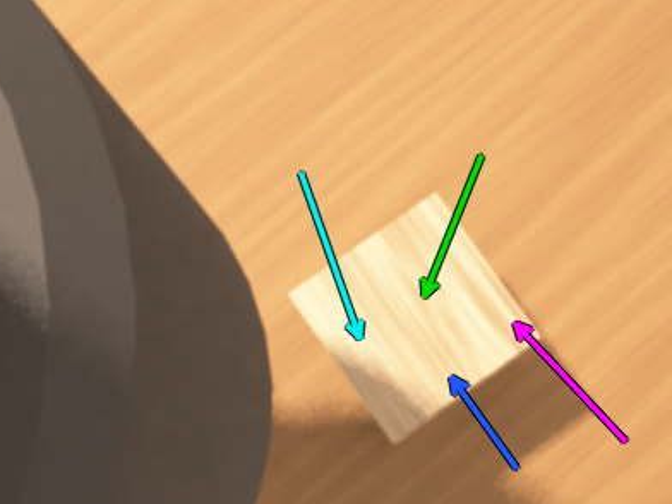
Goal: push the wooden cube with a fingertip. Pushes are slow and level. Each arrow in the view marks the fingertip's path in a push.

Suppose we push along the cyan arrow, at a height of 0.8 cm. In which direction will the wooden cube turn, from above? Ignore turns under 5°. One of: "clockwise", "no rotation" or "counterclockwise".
counterclockwise

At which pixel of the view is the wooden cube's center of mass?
(413, 328)

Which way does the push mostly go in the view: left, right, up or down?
down

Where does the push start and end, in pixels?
From (301, 173) to (359, 337)
